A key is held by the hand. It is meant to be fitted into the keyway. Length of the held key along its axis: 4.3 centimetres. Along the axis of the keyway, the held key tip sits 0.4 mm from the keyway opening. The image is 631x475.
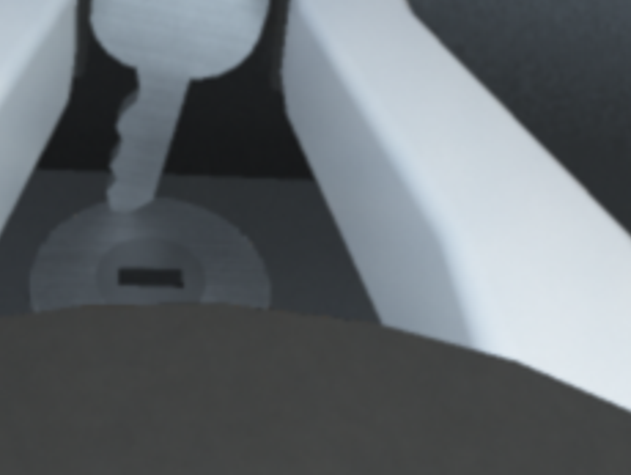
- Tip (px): [119, 204]
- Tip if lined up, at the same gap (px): [150, 275]
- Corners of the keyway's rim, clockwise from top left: [118, 267], [182, 269], [183, 288], [118, 285]
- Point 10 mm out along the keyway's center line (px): [155, 213]
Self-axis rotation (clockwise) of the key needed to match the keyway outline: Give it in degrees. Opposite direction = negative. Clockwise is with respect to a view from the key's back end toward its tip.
-2
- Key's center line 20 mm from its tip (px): [154, 85]
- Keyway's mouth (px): [150, 277]
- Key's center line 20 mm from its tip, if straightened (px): [126, 77]
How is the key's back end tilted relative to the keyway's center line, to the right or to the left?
Right
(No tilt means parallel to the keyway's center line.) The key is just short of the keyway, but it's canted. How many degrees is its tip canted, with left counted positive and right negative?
+10°
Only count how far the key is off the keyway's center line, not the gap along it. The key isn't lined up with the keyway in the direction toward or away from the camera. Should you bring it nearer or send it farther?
Nearer
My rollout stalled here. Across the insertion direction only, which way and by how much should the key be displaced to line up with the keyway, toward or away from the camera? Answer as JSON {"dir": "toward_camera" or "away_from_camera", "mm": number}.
{"dir": "toward_camera", "mm": 11.8}
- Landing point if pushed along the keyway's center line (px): [119, 207]
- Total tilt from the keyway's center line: 10 degrees
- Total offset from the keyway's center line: 12.6 mm
